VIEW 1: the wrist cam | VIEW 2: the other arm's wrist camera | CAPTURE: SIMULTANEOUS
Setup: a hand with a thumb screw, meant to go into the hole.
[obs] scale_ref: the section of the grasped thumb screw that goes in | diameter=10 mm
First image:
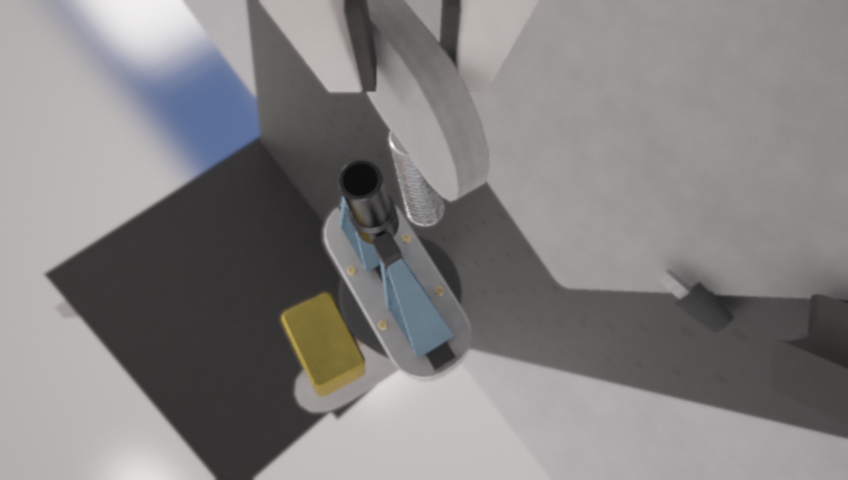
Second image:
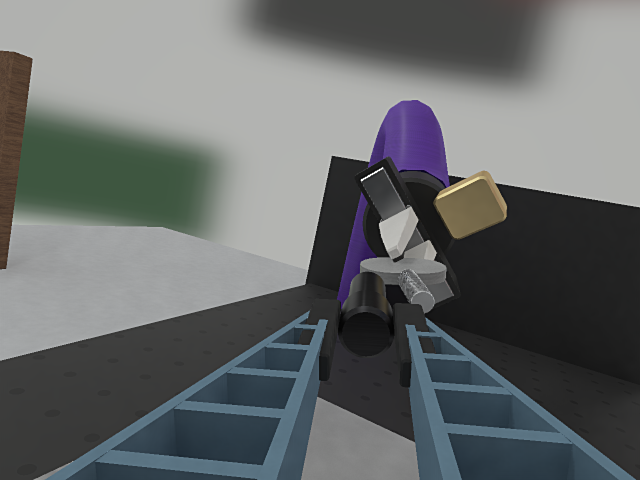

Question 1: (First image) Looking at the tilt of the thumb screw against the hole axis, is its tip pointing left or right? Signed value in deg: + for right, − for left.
+1

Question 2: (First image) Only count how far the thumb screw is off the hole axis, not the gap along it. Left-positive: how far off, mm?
-15 mm

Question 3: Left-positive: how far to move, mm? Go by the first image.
15 mm

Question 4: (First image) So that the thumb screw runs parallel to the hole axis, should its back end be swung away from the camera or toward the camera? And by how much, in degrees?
6 degrees toward

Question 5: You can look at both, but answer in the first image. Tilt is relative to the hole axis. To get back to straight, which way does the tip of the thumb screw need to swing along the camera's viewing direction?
Away from the camera

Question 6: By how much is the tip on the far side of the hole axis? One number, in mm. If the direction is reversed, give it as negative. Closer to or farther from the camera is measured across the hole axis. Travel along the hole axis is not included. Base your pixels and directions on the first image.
-19

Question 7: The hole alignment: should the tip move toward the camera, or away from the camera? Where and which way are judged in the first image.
away

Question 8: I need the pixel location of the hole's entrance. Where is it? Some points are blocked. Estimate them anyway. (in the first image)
(360, 179)

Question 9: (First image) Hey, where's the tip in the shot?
(425, 209)

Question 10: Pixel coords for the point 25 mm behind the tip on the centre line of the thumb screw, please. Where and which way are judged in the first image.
(416, 157)

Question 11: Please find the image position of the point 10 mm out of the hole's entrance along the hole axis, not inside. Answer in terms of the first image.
(354, 164)

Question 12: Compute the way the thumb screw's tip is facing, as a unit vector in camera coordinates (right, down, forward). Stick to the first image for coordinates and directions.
[0.08, 0.39, 0.92]

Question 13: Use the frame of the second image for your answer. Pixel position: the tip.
(422, 302)

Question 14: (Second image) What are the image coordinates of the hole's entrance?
(367, 288)

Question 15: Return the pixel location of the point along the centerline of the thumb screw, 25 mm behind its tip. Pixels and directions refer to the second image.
(410, 283)

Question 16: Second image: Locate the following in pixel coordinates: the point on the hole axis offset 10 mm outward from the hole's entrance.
(368, 279)

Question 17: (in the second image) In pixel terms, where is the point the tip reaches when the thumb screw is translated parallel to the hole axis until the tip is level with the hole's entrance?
(426, 314)

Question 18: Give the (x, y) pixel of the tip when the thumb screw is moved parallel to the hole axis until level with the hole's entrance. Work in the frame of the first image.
(427, 225)
